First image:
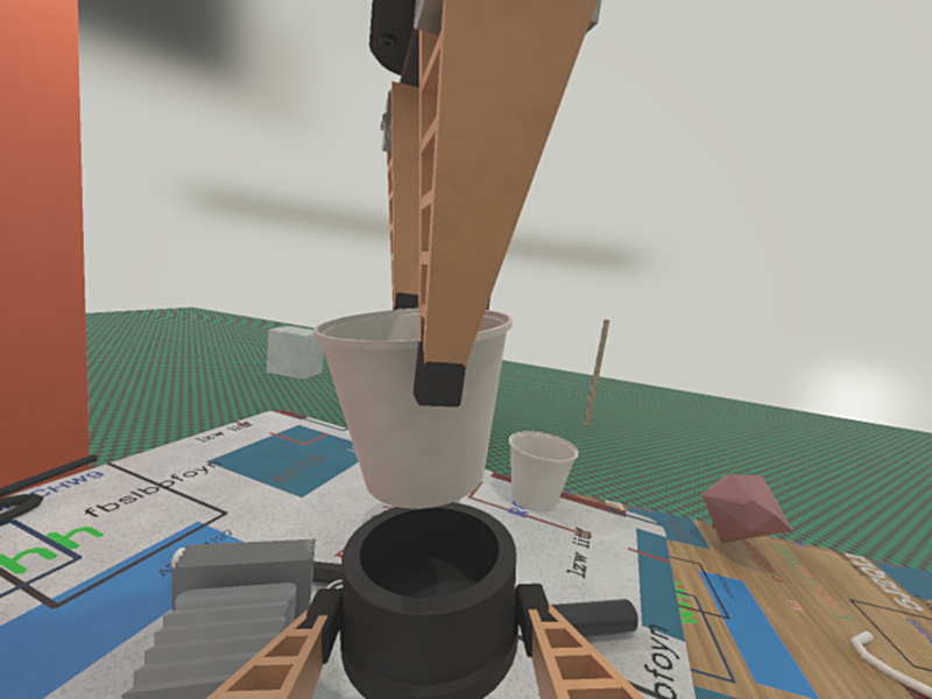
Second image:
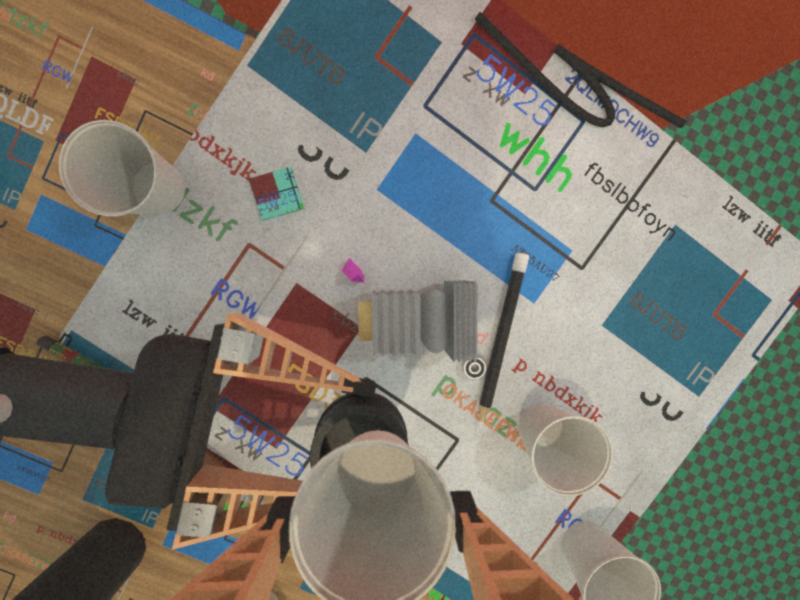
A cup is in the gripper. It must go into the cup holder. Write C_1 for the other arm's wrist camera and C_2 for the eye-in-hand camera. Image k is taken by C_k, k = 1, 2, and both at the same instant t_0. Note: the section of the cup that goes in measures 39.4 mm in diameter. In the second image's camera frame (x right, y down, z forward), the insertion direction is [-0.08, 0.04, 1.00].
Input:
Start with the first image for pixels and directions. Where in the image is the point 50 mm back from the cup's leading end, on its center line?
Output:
[415, 327]
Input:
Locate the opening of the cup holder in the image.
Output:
[430, 545]
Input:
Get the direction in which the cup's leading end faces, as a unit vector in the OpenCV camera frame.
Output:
[0.04, 0.97, 0.23]
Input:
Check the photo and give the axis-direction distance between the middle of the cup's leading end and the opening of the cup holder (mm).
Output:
20.8 mm
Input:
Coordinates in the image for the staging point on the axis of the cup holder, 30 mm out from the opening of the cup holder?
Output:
[429, 458]
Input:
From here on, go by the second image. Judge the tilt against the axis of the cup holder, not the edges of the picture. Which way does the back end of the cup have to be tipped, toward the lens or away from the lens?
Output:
Away from the lens
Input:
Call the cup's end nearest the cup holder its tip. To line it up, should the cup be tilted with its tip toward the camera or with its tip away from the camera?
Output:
Tilt it 3° with its tip toward the camera.
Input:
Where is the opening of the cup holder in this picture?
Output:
[360, 455]
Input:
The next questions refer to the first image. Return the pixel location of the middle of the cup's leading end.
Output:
[425, 473]
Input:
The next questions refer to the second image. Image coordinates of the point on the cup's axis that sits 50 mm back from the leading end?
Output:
[373, 523]
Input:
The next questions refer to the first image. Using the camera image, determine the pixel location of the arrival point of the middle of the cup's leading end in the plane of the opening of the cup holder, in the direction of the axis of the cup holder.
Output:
[425, 529]
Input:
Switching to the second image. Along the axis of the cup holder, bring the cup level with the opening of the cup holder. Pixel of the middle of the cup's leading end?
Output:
[376, 454]
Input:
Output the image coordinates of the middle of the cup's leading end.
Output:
[377, 470]
